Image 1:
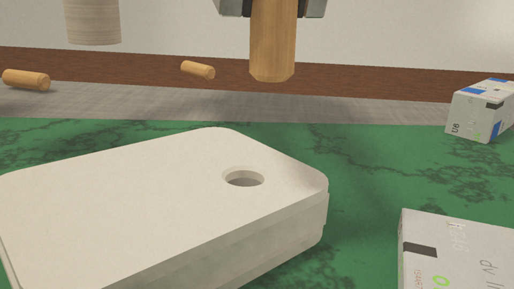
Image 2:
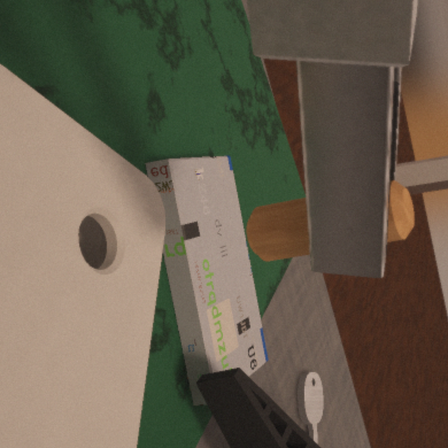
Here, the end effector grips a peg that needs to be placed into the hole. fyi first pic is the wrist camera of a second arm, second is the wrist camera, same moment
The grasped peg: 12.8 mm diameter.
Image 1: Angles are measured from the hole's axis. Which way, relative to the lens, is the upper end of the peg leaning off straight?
Away from the lens
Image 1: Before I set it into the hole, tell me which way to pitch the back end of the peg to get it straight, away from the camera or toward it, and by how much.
Toward the camera by 2°
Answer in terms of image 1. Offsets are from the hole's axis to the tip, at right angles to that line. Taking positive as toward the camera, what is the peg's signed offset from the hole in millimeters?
+6.9 mm
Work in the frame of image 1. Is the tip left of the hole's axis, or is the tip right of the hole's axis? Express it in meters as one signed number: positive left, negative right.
-0.0068
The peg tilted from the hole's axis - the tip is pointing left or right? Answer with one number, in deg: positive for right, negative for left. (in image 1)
+1
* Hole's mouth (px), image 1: [245, 175]
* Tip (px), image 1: [271, 79]
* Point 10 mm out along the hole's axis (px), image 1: [245, 148]
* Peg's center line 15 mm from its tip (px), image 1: [273, 24]
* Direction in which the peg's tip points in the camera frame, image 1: [-0.02, 0.94, 0.35]
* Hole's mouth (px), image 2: [102, 240]
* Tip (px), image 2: [256, 235]
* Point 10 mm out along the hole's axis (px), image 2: [139, 235]
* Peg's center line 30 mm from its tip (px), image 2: [378, 213]
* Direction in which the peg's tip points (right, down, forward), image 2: [-0.94, 0.16, 0.32]
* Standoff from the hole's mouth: 0.0347 m
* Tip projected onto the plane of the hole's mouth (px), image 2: [129, 253]
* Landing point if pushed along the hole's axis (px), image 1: [265, 186]
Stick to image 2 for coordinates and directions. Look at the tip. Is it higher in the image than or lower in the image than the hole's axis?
Lower
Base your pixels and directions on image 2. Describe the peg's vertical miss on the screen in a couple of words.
Too far down
